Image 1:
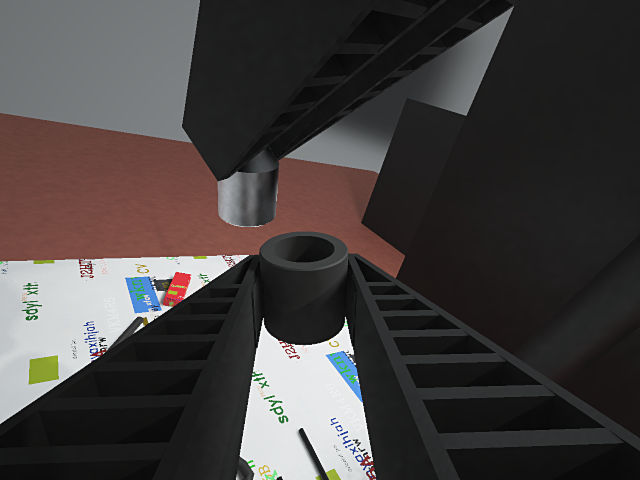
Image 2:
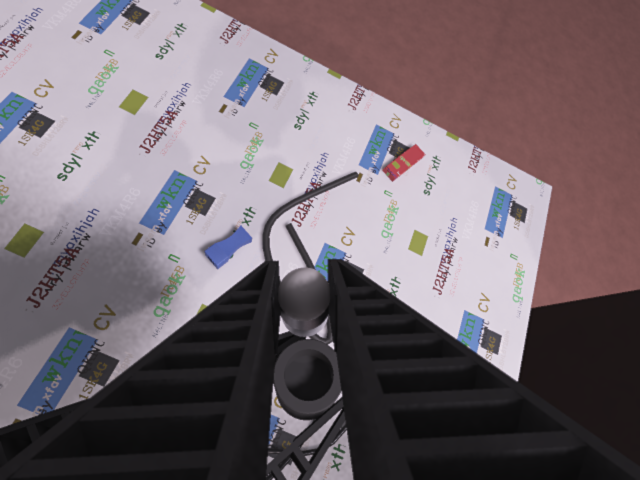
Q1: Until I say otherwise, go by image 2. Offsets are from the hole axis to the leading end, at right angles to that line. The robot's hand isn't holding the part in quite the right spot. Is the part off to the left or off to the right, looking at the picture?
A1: It's off to the left.
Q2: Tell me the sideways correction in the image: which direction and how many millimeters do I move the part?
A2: Right, 4.0 mm
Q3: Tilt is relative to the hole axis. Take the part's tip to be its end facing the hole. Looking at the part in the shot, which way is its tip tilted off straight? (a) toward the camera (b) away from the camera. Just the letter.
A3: b
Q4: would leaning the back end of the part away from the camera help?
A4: yes
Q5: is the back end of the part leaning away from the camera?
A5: no
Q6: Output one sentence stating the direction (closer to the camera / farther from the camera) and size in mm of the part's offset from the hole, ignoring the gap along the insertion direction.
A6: The part is 19.7 mm farther from the camera.
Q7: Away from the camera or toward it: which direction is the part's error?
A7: Away from the camera.
